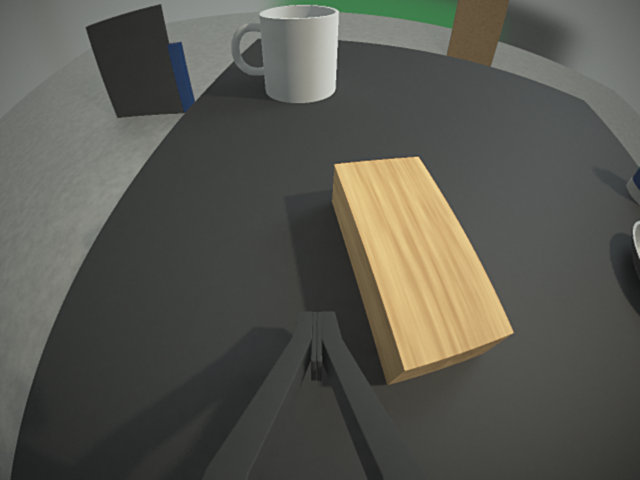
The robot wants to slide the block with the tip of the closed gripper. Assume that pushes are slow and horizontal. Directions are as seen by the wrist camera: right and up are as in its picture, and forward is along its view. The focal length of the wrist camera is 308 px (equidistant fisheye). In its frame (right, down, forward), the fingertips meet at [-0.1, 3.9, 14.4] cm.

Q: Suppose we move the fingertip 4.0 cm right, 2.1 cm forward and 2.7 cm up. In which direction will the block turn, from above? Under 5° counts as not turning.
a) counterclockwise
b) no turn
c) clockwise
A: b

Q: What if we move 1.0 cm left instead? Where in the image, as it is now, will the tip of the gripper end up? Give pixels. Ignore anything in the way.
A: [295, 321]

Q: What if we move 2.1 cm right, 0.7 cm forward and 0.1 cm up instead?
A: [359, 316]

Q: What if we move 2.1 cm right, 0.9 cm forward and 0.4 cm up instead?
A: [359, 308]

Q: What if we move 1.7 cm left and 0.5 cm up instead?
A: [282, 310]

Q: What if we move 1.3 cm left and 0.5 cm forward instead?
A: [291, 318]
